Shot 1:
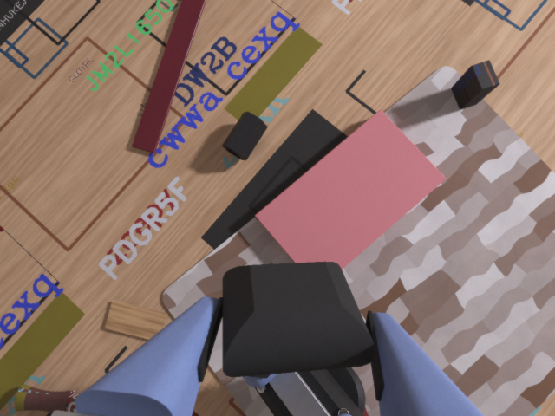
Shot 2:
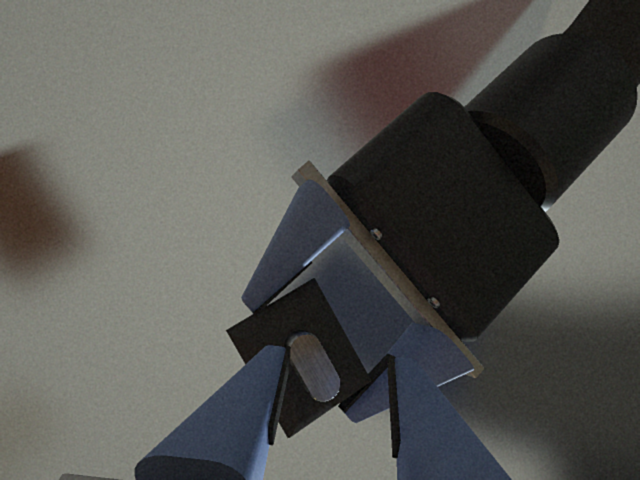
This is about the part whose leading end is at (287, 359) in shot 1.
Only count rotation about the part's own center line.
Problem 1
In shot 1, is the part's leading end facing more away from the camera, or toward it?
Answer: away
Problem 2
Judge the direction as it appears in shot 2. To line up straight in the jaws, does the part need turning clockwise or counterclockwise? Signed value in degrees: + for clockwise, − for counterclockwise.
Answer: -12
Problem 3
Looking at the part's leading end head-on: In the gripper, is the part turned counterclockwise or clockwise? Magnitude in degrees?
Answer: clockwise, 12°
